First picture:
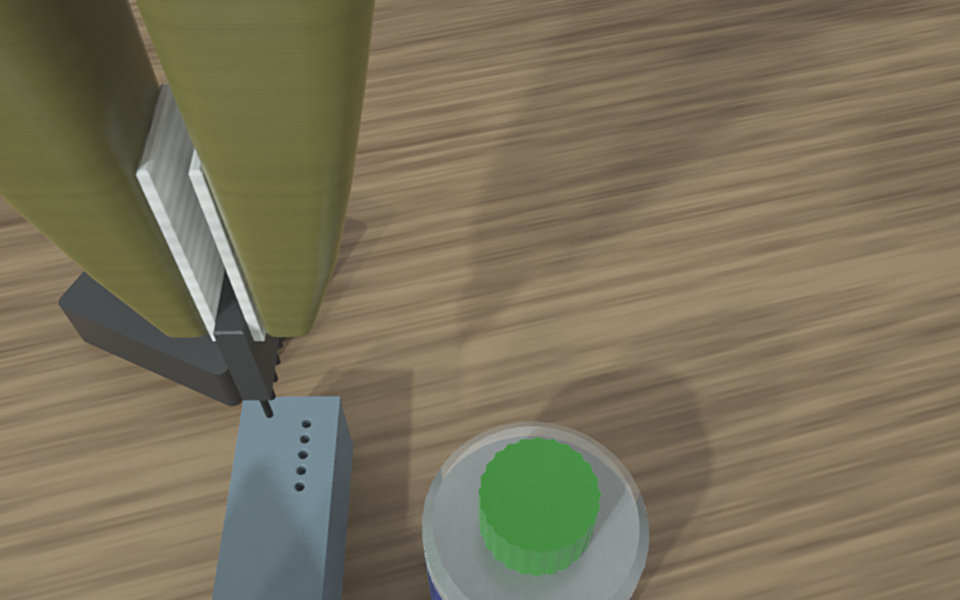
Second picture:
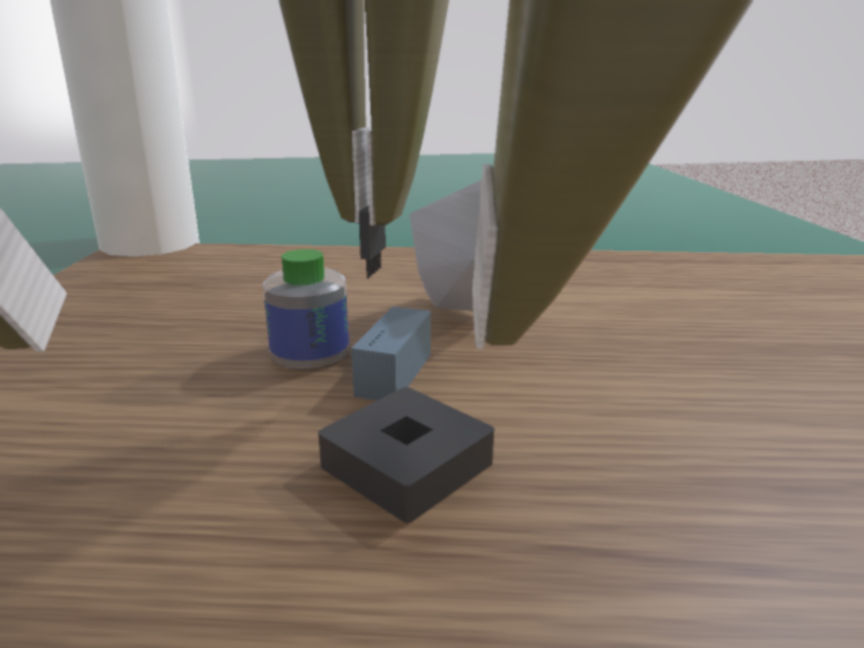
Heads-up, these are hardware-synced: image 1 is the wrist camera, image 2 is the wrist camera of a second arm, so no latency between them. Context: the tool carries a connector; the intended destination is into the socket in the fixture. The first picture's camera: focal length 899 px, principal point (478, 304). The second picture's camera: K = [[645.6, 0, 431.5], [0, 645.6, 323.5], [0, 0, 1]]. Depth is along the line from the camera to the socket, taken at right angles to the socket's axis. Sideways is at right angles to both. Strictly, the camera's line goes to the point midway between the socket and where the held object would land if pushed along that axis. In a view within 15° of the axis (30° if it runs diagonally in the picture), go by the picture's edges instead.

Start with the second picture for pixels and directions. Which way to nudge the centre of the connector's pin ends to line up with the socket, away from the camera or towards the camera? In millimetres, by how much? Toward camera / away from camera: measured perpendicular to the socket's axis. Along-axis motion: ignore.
0.0 mm
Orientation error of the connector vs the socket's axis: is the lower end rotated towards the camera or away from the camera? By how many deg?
0.0°
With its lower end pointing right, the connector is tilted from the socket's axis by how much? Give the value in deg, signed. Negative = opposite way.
0.0
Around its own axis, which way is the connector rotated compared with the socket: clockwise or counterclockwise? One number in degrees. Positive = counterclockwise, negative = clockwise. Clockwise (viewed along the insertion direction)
0.0
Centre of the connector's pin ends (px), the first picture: (274, 379)
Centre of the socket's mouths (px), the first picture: (303, 454)
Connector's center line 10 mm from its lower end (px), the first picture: (263, 349)
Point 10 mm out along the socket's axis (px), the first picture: (294, 432)
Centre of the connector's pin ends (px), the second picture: (374, 273)
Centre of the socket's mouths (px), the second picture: (376, 337)
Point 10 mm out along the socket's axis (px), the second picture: (375, 317)
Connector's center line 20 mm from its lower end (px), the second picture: (372, 228)
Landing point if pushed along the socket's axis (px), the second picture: (376, 337)
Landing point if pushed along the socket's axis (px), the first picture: (303, 454)
